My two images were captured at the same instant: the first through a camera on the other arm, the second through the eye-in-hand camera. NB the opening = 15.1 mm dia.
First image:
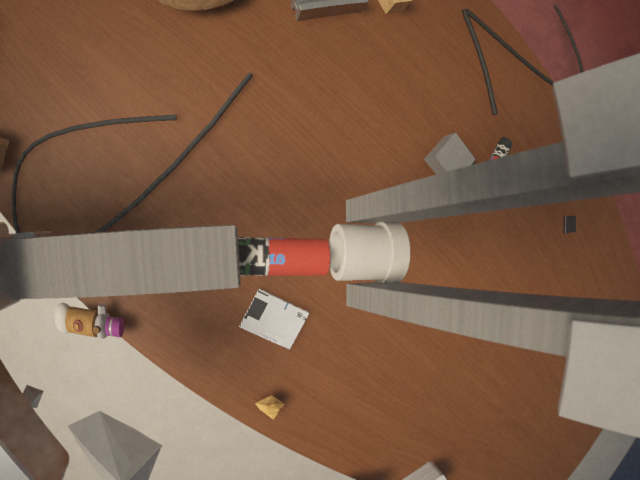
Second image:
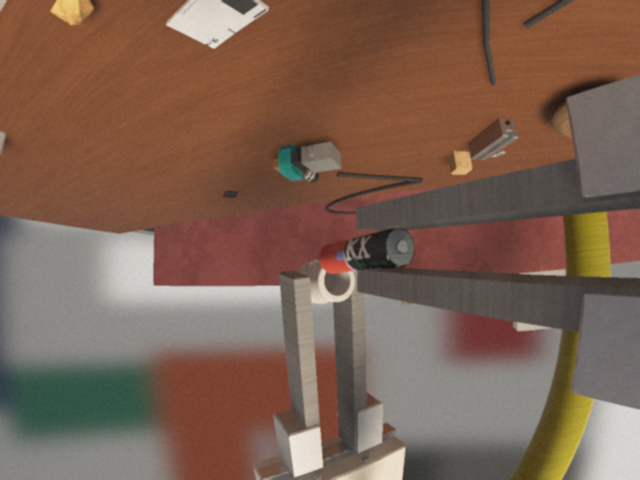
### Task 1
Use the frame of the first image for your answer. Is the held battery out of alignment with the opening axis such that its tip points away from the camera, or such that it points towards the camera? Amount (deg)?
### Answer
0°

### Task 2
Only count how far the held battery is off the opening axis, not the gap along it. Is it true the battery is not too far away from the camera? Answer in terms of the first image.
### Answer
No

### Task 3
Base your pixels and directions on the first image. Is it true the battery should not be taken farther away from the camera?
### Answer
Yes
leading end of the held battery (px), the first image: (325,257)
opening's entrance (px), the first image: (335,252)
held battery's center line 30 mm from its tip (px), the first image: (248,256)
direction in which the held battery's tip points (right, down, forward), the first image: [0.97, 0.02, 0.25]
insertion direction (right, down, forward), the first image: [0.97, 0.02, 0.25]
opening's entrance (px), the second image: (337,280)
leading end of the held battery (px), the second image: (331,258)
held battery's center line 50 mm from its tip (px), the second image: (400,247)
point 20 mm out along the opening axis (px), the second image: (360,279)
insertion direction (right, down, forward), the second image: [-0.45, 0.13, 0.88]
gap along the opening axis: 0.7 mm
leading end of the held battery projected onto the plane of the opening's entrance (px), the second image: (331,258)
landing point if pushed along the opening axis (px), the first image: (327,257)

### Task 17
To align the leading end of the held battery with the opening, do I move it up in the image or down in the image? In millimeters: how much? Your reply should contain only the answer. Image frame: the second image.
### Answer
down, 10.9 mm

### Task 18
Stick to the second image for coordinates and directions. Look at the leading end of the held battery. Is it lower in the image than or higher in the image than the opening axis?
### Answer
higher

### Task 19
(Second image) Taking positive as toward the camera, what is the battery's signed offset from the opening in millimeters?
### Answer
+2.3 mm

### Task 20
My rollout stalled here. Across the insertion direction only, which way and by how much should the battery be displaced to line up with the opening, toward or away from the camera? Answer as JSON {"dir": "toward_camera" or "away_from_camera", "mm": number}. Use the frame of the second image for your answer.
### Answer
{"dir": "away_from_camera", "mm": 2.3}
